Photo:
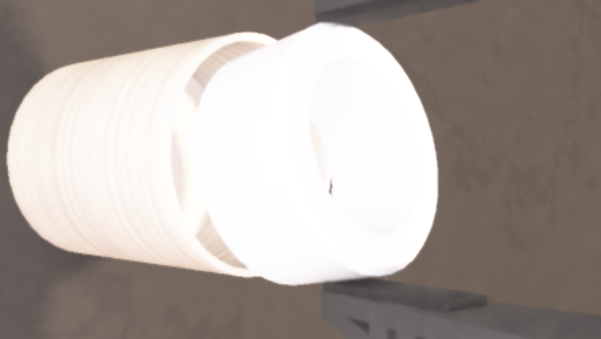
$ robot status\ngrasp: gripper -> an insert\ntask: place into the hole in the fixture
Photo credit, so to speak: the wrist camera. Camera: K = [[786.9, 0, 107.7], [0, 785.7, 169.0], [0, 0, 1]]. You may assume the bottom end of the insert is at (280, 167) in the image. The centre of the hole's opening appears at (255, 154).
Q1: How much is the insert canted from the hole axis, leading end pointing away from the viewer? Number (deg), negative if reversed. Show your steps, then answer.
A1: Leading end at (280, 167)
10 mm back along its center line: (329, 154)
If it were straight, that would be at (330, 166)
The difference has a component of 0.6 px away from the viewer
At about 4.01 px/mm, that's 0.6 / 4.01 = 0.1 mm
Its back end leans asin(0.1 / 10) = 1° that way, so its leading end points toward the viewer
Answer: -1
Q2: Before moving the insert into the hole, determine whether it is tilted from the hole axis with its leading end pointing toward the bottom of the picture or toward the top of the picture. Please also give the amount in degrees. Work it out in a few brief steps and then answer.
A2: Leading end at (280, 167)
10 mm back along its center line: (329, 154)
If it were straight, that would be at (330, 166)
The difference has a component of 12.6 px toward the top of the picture
At about 6.39 px/mm, that's 12.6 / 6.39 = 2.0 mm
Its back end leans asin(2.0 / 10) = 12° that way, so its leading end points toward the bottom of the picture
Answer: Down, 12°
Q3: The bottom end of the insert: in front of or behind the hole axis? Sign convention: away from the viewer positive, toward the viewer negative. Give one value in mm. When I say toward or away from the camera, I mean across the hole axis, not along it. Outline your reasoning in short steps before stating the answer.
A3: Leading end at (280, 167), hole at (255, 154)
Gap along the axis ≈ 9.1 mm
Pushed straight in, it lands at (240, 167)
Its miss has a component of 15.6 px toward the viewer
Scale that way ≈ 3.9 px/mm
Offset = 15.6 / 3.9 = 4.0 mm
Answer: -4.0
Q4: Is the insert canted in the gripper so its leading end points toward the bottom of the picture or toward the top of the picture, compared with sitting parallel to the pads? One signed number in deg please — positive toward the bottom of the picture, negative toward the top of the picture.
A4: +11
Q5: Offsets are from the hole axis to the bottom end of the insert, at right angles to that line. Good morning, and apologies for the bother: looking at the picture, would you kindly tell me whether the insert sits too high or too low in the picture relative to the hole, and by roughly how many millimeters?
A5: Too low, by 2.1 mm
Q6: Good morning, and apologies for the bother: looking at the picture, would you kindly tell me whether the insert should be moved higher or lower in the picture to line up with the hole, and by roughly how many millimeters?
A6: Higher, by 2.1 mm
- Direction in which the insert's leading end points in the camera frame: [-0.60, 0.20, 0.77]
